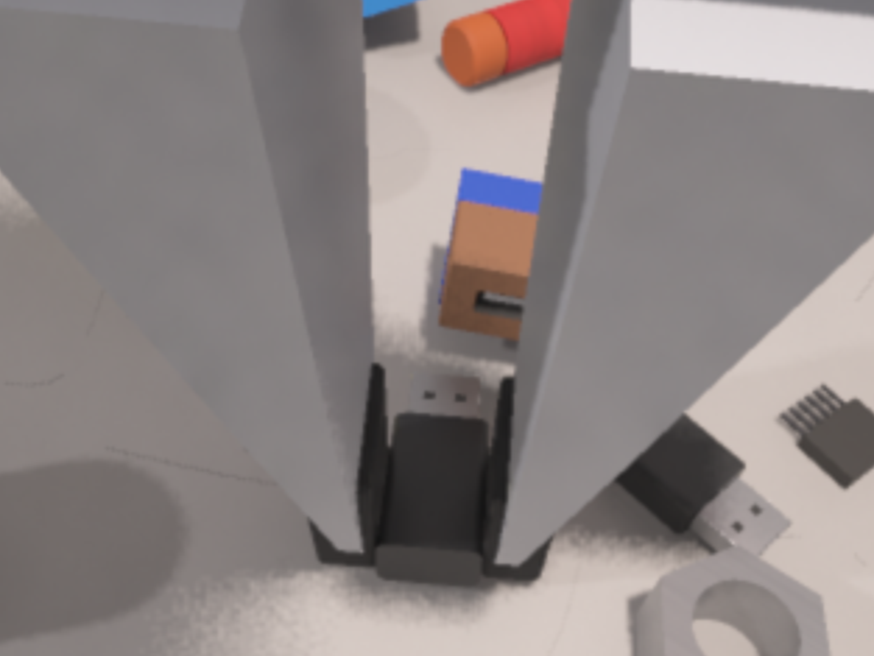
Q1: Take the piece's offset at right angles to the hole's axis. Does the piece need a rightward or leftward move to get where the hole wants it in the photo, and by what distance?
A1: Rightward, 9.7 mm
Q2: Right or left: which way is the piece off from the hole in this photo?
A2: It's off to the left.
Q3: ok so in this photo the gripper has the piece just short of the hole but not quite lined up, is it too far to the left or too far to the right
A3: too far to the left
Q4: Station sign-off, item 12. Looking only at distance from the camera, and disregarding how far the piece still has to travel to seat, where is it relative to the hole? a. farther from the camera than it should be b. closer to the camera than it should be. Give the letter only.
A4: a
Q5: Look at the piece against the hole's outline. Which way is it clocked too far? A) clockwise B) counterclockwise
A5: B
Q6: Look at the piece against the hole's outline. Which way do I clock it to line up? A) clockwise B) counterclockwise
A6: A
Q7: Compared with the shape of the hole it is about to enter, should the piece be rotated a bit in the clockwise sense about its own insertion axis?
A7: Yes
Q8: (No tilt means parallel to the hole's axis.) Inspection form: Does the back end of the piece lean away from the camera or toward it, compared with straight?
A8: The back end leans 6° toward the camera.
